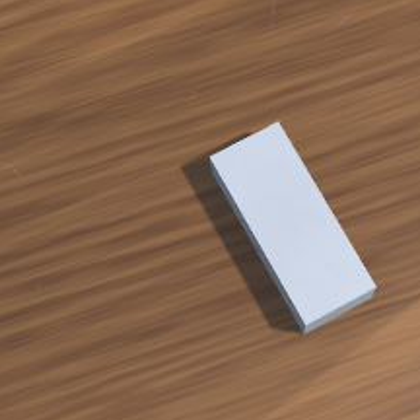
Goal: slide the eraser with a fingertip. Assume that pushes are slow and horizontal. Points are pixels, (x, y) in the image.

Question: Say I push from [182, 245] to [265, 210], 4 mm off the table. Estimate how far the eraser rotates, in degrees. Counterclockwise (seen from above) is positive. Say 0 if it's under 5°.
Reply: -24
